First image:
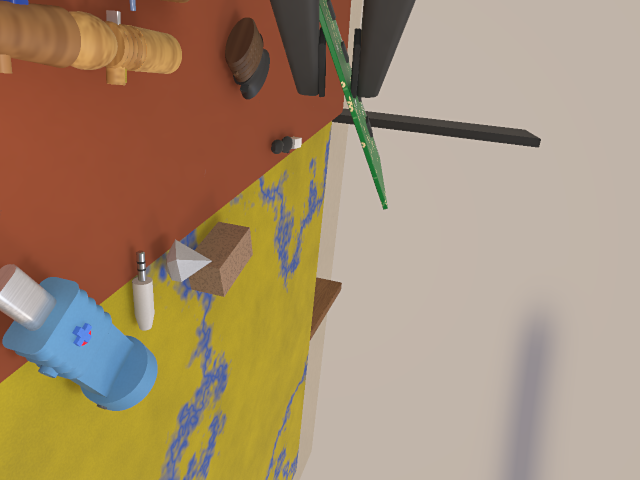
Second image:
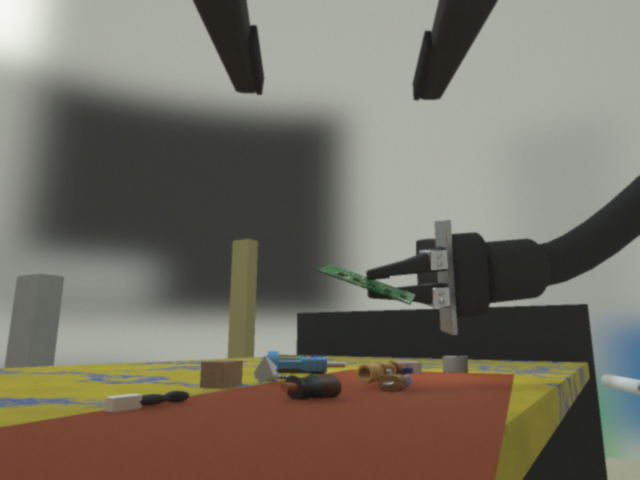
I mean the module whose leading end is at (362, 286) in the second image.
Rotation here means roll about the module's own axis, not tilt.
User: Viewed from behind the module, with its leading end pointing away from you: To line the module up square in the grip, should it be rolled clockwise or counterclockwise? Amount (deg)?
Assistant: Clockwise, 22 deg

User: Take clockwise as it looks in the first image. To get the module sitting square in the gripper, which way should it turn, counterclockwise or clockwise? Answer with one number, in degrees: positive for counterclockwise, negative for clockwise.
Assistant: -22
